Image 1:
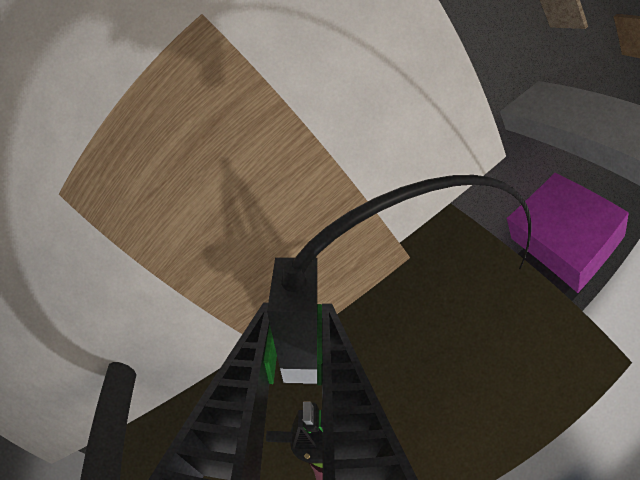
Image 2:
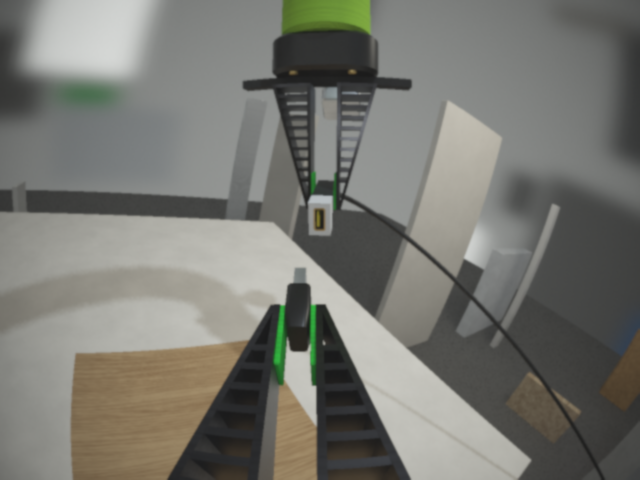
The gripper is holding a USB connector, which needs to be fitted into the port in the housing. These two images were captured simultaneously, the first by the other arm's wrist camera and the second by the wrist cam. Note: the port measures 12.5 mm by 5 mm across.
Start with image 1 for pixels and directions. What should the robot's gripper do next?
Swing the USB connector's rear end 8 deg left and 2 deg towards the camera, pivoting on its leading end. Move the USB connector 2.3 mm away from the camera. Then push it straight in.
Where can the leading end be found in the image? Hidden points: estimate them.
(306, 411)
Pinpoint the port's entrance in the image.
(301, 360)
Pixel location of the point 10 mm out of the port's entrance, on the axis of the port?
(302, 370)
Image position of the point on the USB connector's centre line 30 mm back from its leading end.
(314, 421)
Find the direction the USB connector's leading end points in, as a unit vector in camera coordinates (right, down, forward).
[-0.13, -0.72, -0.68]
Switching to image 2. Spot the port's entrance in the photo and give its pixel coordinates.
(319, 219)
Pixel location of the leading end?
(301, 279)
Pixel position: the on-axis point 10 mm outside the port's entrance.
(317, 226)
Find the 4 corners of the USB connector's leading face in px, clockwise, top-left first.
(294, 267), (306, 266), (307, 291), (296, 291)
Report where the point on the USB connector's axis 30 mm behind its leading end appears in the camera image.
(297, 339)
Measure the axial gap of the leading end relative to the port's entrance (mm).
63.0 mm
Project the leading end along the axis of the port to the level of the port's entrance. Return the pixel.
(320, 215)
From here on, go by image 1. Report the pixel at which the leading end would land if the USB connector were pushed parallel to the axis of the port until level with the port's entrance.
(301, 365)
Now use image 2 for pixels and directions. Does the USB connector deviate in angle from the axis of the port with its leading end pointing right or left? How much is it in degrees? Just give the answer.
left, 8 deg
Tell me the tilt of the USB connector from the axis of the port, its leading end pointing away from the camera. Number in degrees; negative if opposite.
-1
